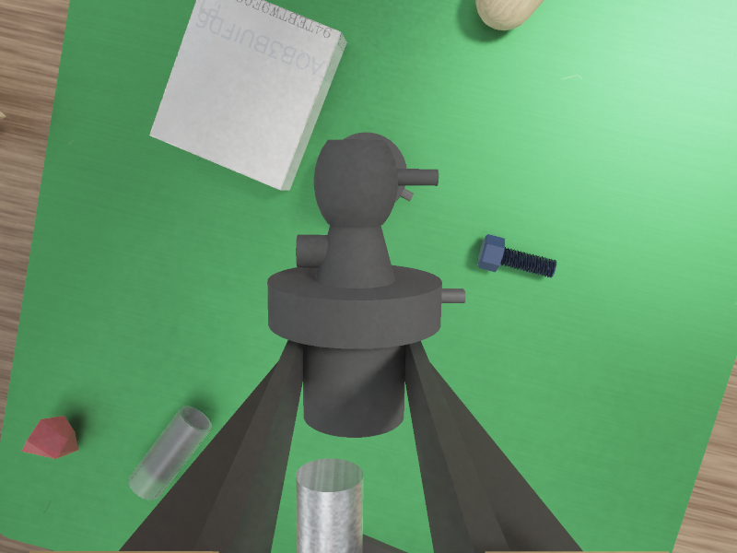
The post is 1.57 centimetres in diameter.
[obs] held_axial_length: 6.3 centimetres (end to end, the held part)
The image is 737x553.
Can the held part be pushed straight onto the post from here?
No. Move the held part 6 mm to the left and 3 mm nearer to the camera. Then slide it straight on.

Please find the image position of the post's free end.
(329, 474)

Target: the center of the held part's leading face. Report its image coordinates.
(353, 415)

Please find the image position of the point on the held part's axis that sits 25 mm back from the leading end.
(354, 311)

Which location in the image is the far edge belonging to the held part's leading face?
(353, 396)

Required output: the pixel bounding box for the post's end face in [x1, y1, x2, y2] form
[295, 458, 363, 492]

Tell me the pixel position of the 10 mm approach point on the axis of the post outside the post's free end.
(329, 434)

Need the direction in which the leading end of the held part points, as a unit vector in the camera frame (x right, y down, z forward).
[-0.01, 0.98, 0.21]

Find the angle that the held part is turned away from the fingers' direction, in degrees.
90.0

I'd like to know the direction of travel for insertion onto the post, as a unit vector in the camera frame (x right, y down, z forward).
[-0.01, 0.98, 0.21]

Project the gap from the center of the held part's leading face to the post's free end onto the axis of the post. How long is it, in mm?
13 mm

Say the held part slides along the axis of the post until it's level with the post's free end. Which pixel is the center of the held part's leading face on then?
(353, 468)
